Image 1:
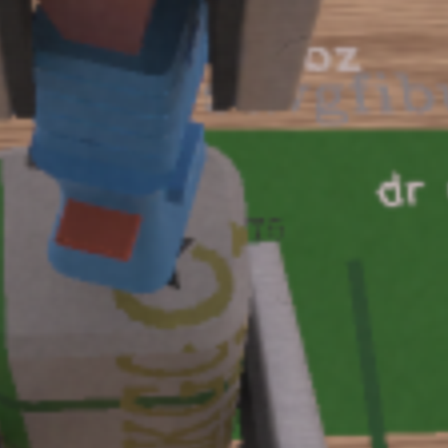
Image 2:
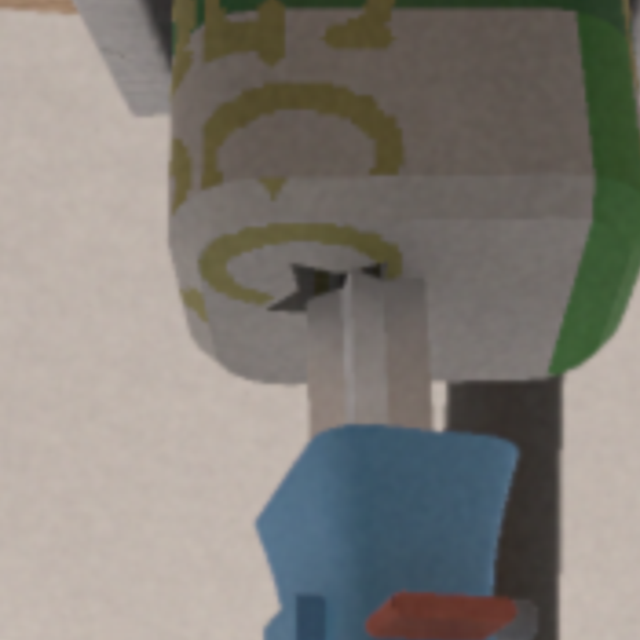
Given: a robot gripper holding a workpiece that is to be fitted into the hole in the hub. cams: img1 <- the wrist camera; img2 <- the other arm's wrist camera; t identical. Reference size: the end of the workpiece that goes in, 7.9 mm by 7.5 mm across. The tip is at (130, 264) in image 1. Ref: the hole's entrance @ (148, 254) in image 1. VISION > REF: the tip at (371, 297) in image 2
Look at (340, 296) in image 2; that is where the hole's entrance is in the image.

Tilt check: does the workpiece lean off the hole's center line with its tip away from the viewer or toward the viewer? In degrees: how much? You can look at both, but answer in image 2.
0°
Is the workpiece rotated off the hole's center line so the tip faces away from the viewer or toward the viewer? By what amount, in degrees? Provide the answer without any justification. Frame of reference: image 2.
0°
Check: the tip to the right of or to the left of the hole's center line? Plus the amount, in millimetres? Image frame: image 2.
2 mm right
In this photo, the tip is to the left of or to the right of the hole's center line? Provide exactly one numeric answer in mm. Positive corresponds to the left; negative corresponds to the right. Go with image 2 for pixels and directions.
-2
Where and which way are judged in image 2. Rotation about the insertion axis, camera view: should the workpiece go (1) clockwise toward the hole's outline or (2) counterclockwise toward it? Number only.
2
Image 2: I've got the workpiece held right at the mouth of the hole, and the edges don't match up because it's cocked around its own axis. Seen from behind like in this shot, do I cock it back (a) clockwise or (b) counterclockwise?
b
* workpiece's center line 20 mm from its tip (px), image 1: (126, 164)
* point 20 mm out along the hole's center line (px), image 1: (147, 154)
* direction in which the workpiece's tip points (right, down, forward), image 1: [0.00, 0.28, 0.96]
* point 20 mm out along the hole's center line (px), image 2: (349, 590)
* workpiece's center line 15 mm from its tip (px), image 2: (380, 518)
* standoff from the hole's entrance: 1 mm
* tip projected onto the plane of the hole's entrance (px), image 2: (370, 283)
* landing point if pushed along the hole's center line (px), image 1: (130, 268)
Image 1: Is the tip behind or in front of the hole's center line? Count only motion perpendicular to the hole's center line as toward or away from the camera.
in front
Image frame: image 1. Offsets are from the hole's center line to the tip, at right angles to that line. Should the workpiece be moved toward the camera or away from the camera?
away from the camera
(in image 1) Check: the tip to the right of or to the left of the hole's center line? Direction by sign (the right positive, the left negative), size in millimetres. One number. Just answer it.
-2
